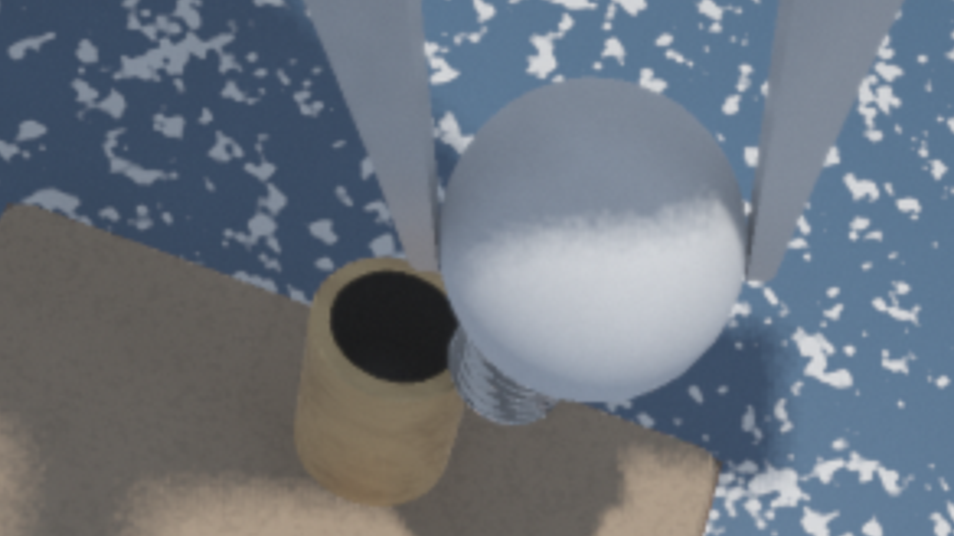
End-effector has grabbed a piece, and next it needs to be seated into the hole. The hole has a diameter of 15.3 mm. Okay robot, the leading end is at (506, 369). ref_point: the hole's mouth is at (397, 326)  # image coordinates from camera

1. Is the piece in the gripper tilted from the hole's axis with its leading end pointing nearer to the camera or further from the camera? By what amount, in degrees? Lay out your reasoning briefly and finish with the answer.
Leading end at (506, 369)
30 mm back along its center line: (588, 250)
If it were straight, that would be at (566, 187)
The difference has a component of 47.7 px nearer to the camera
At about 8.12 px/mm, that's 47.7 / 8.12 = 5.9 mm
Its tail end leans asin(5.9 / 30) = 11° that way, so its leading end points further from the camera
Answer: Further, 11°

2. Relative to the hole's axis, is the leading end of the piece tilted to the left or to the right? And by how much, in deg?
Left, 7°

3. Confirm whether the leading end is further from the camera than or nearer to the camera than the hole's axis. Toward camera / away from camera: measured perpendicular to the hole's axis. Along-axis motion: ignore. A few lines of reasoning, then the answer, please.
Leading end at (506, 369), hole at (397, 326)
Gap along the axis ≈ 1.6 mm
Pushed straight in, it lands at (503, 377)
Its miss has a component of 17.3 px nearer to the camera
Scale that way ≈ 7.24 px/mm
Offset = 17.3 / 7.24 = 2.4 mm
Answer: Nearer

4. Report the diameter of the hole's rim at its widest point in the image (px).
137 px

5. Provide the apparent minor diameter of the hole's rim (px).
109 px

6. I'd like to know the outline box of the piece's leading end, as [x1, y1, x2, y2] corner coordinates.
[448, 312, 563, 426]

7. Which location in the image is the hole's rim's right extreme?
(462, 346)
